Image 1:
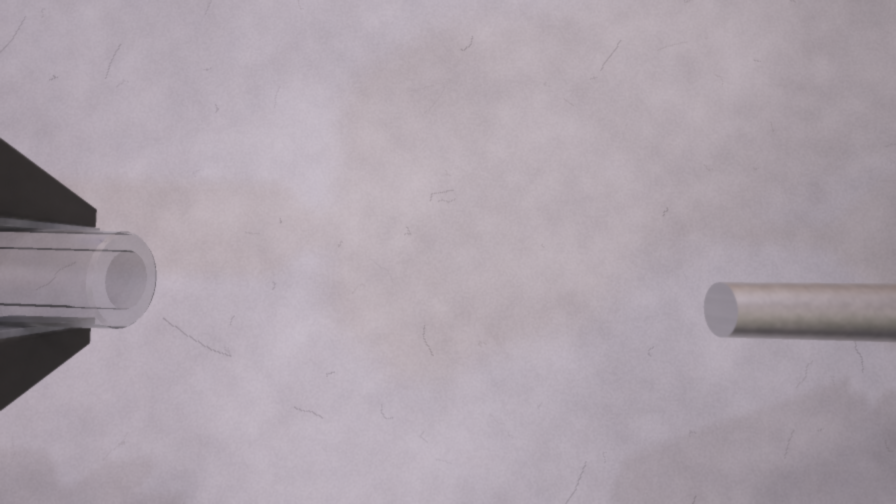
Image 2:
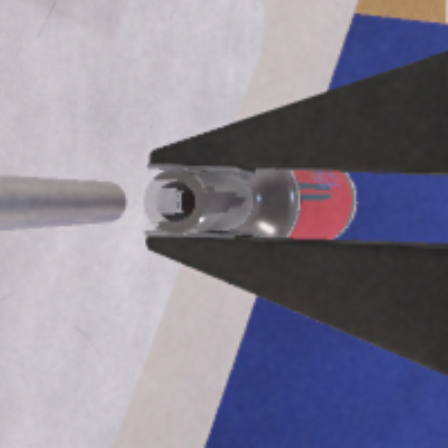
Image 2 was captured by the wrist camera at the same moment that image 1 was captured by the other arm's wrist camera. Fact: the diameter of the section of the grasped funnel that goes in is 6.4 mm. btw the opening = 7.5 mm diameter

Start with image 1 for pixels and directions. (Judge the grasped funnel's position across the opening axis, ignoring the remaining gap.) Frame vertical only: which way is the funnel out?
Toward the bottom

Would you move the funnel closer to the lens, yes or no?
No

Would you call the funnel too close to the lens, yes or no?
Yes

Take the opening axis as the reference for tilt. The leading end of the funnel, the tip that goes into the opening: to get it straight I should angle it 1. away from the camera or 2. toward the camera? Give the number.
1

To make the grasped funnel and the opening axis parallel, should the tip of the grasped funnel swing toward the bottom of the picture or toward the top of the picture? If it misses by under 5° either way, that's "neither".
neither

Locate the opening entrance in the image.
(127, 279)

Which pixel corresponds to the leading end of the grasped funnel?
(719, 309)

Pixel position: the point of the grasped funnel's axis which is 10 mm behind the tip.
(821, 311)

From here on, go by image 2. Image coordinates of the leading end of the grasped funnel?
(106, 202)

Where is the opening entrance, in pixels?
(175, 201)

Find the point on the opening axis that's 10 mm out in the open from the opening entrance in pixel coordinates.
(157, 201)

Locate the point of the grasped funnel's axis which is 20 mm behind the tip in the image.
(15, 203)

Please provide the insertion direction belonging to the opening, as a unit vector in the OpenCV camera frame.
[0.01, 0.01, 1.00]

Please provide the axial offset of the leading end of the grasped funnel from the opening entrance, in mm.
66 mm

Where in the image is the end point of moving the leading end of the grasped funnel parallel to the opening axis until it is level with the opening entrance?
(244, 200)

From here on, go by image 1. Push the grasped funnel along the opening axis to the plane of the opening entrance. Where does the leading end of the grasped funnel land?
(35, 288)
